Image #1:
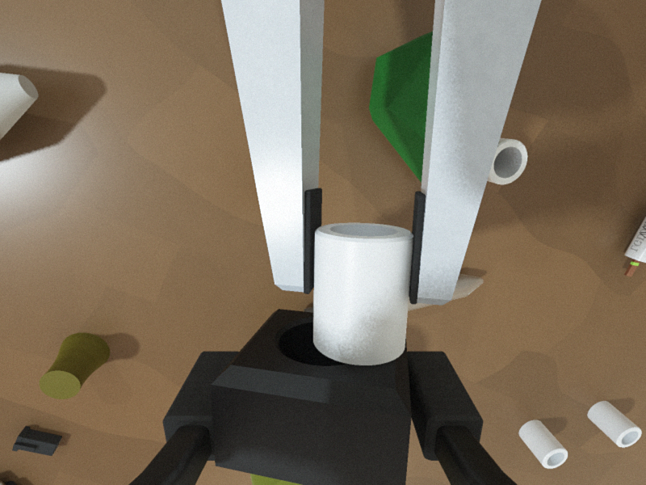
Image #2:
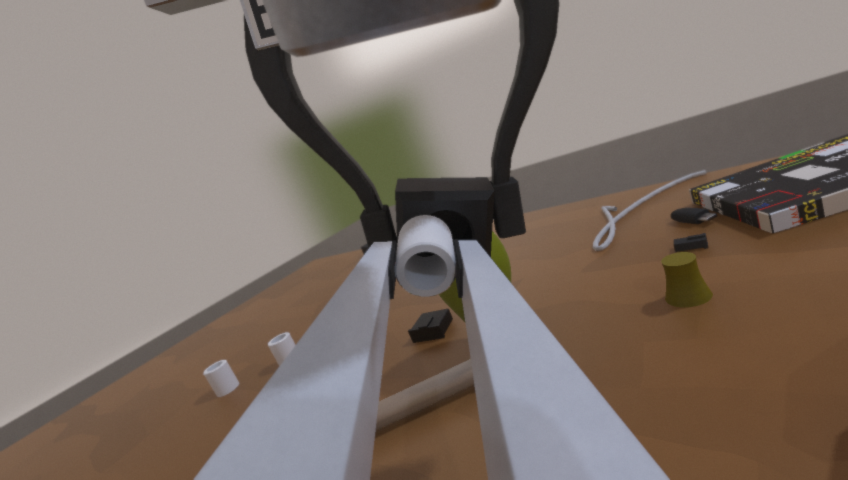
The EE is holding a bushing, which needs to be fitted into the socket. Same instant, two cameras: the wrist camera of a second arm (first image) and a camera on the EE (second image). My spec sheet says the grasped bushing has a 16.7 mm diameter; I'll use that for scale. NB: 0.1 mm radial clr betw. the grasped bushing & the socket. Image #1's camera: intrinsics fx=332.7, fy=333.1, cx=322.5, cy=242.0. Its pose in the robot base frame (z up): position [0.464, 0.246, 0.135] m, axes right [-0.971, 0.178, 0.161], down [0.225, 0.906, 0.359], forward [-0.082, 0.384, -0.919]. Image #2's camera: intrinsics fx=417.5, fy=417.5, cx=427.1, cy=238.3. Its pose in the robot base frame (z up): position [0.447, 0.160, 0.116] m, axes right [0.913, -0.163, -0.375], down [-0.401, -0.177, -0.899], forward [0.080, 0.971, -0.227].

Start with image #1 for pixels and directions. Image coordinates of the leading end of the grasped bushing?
(358, 339)
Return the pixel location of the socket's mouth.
(324, 337)
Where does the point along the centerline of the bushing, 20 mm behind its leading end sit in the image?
(363, 232)
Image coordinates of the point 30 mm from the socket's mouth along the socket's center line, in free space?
(328, 173)
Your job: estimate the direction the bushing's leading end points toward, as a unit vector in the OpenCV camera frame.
[-0.02, 0.98, 0.21]
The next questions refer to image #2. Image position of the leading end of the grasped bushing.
(425, 240)
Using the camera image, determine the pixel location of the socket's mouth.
(445, 238)
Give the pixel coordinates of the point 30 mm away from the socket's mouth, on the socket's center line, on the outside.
(451, 286)
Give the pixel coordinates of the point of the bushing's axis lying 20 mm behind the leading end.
(425, 270)
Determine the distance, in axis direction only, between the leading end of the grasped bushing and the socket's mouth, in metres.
0.0001 m
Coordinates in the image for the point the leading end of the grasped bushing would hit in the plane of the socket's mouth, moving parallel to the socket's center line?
(425, 240)
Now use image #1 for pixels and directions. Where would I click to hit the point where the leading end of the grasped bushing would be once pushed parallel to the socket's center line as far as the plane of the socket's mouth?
(358, 340)
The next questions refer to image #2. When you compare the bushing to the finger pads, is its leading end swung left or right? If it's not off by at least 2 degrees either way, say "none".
none
